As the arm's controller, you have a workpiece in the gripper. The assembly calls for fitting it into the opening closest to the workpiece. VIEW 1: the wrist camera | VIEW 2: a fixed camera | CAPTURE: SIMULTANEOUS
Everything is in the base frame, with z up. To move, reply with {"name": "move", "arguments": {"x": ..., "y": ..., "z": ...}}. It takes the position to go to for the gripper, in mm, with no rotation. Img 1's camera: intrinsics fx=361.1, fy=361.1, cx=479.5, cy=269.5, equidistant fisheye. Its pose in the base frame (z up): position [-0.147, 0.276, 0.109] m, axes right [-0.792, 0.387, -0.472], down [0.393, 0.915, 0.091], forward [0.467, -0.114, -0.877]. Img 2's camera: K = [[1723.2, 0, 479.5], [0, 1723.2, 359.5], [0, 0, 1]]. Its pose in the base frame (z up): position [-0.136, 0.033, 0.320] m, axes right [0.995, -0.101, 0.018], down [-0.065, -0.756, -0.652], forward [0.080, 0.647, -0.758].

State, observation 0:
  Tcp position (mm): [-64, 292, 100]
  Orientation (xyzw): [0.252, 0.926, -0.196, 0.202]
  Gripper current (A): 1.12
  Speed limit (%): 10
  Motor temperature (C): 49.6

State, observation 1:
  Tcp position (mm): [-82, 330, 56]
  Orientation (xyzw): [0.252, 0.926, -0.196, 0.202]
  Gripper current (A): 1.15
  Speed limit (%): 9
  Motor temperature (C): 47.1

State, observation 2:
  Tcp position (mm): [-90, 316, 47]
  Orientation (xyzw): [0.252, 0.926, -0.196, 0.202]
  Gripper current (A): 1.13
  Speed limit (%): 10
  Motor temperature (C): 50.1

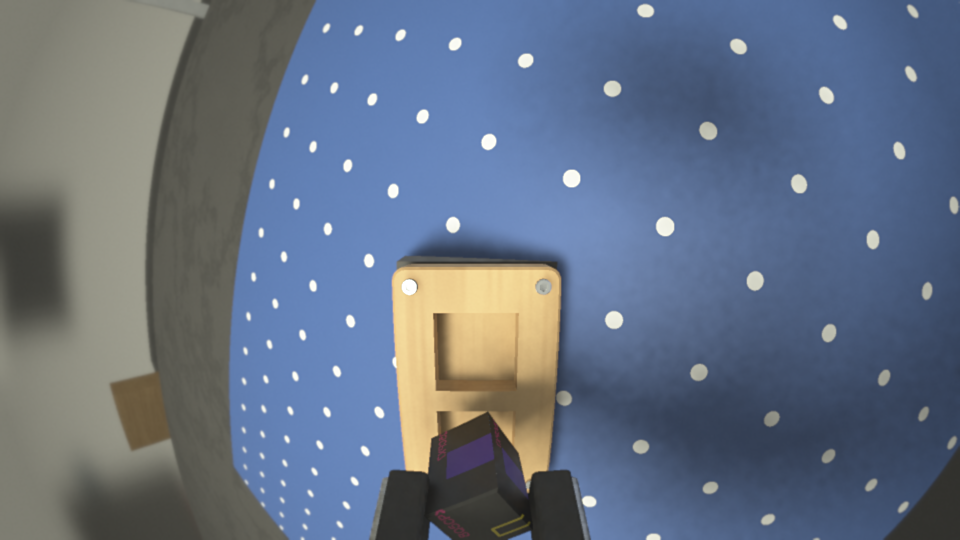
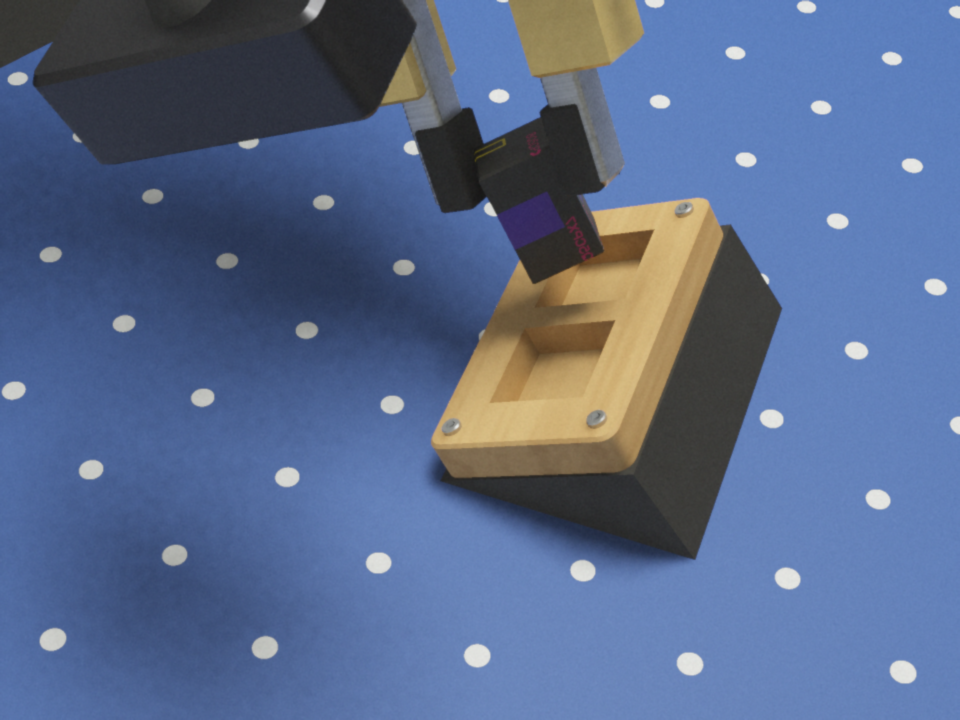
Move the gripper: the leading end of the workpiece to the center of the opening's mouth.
{"name": "move", "arguments": {"x": -82, "y": 320, "z": 36}}
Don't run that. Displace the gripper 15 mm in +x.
{"name": "move", "arguments": {"x": -75, "y": 316, "z": 47}}
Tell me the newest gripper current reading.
1.13 A
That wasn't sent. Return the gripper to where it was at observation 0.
{"name": "move", "arguments": {"x": -64, "y": 292, "z": 100}}
